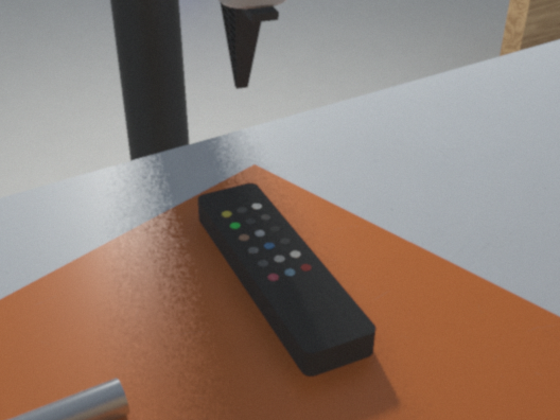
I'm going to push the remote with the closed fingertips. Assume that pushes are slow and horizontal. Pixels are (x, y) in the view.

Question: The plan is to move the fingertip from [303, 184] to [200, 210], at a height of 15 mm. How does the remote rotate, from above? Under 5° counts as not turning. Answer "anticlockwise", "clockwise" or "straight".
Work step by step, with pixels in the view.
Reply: In the view, it goes mostly left.
The center of mass is at [276, 267]. Projected to the push's height, it's at [276, 260].
The push's line passes above the center of mass.
Pushing left, above the center of mass, turns it counterclockwise.
Answer: anticlockwise
